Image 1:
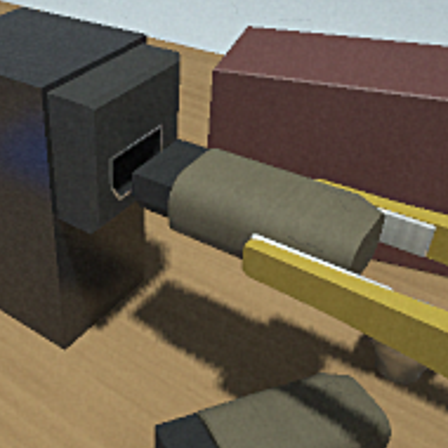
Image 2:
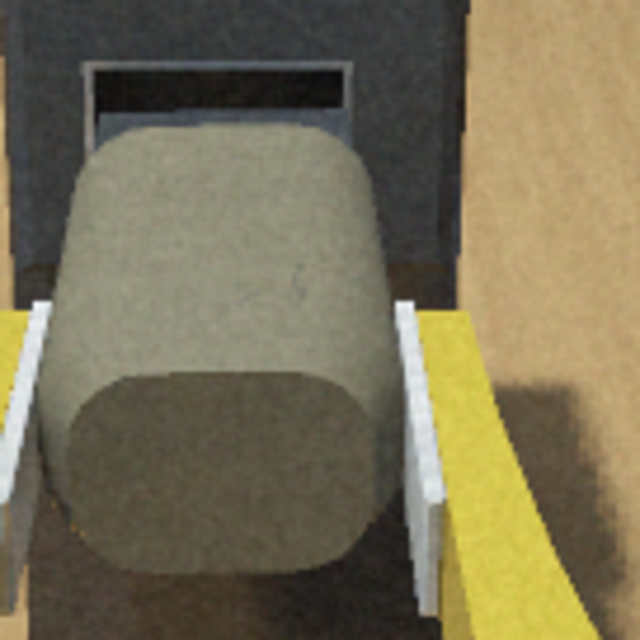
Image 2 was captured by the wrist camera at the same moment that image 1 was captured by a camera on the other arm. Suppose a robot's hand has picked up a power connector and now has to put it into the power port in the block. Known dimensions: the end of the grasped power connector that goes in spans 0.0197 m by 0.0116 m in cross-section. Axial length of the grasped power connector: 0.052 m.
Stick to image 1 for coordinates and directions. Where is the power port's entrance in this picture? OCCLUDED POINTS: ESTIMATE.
(137, 164)
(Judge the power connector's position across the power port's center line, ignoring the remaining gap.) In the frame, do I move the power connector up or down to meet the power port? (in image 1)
up
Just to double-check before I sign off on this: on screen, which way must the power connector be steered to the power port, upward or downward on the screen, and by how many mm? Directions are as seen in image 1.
Upward, 1 mm
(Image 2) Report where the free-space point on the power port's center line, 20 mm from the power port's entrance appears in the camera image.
(214, 227)
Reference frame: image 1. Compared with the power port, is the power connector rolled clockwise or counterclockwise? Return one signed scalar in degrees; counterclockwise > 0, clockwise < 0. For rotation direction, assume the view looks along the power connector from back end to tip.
+1
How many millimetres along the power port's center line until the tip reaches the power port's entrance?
5 mm
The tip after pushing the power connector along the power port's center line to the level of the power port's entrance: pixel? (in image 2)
(225, 157)
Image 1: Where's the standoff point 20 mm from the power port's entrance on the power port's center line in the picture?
(205, 190)
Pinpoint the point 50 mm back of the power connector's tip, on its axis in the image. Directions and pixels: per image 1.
(356, 249)
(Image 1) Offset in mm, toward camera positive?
-1 mm
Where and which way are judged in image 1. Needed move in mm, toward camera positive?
1 mm
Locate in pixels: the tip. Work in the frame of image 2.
(225, 178)
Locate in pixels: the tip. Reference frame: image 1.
(155, 174)
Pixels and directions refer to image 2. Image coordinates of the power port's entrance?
(218, 141)
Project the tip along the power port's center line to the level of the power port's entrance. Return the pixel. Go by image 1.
(138, 168)
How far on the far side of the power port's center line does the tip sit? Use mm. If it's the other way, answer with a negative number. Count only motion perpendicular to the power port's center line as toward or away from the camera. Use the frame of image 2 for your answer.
+1
